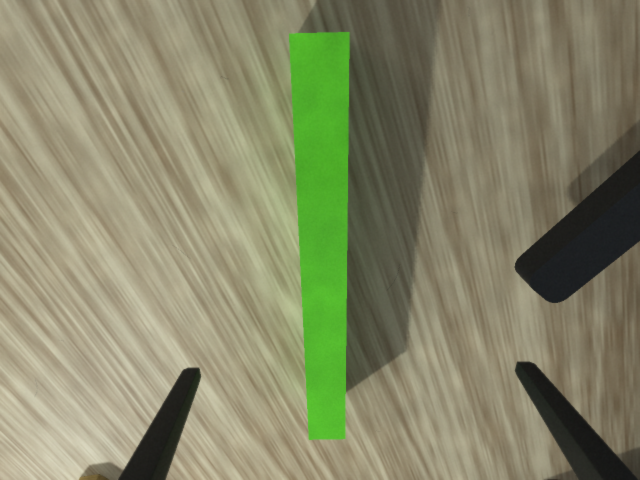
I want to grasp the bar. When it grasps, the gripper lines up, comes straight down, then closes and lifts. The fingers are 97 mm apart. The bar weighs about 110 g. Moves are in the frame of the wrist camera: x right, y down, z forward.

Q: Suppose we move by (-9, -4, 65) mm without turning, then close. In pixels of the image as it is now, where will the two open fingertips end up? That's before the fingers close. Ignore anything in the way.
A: (225, 317) and (427, 313)

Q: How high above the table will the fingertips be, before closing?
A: 25 mm

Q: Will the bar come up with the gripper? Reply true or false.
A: true

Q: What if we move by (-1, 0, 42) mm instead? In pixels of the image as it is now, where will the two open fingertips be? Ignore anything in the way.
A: (230, 337) and (461, 332)
